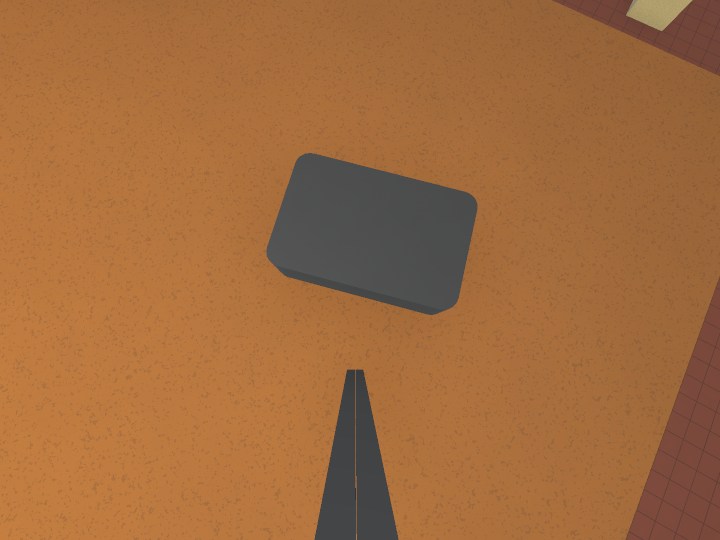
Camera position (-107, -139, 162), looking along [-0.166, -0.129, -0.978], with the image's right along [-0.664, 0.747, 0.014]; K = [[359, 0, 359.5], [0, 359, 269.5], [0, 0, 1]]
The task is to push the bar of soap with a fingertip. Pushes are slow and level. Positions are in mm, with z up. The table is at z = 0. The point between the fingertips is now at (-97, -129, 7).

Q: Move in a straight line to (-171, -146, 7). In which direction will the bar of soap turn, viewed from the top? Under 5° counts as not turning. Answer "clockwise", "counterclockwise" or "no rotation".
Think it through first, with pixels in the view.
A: The push goes from (355, 380) to (435, 228).
In the view, it goes mostly up.
The center of mass is at (372, 236).
The push's line passes right of the center of mass.
Pushing up, right of the center of mass, turns it counterclockwise.
Answer: counterclockwise
